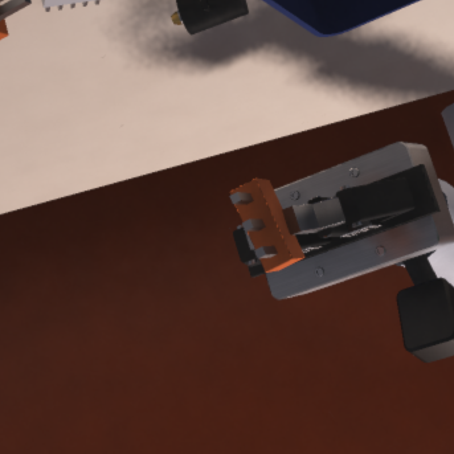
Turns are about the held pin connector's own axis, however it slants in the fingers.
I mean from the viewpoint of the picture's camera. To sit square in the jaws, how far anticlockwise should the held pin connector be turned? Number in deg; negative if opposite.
-7
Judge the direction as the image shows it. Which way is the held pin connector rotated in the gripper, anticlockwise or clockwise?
anticlockwise
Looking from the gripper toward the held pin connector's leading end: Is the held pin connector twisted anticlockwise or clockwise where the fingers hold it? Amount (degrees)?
7 deg clockwise
